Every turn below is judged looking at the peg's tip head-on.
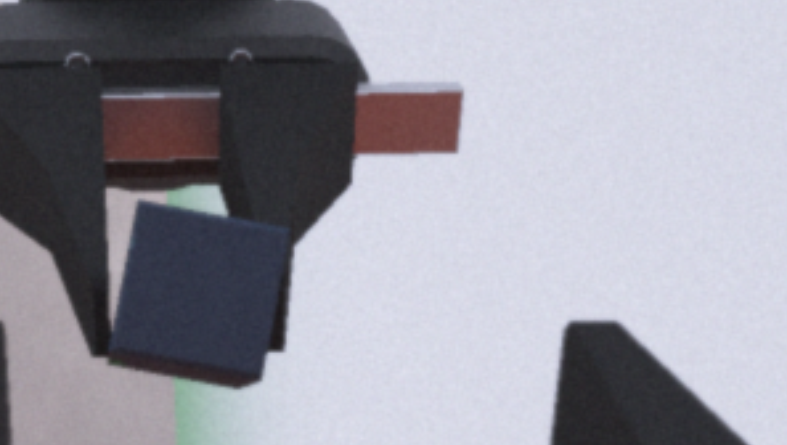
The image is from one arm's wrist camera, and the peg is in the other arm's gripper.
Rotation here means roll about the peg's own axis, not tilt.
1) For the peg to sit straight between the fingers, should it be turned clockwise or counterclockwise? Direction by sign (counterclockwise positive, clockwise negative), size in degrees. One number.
+12
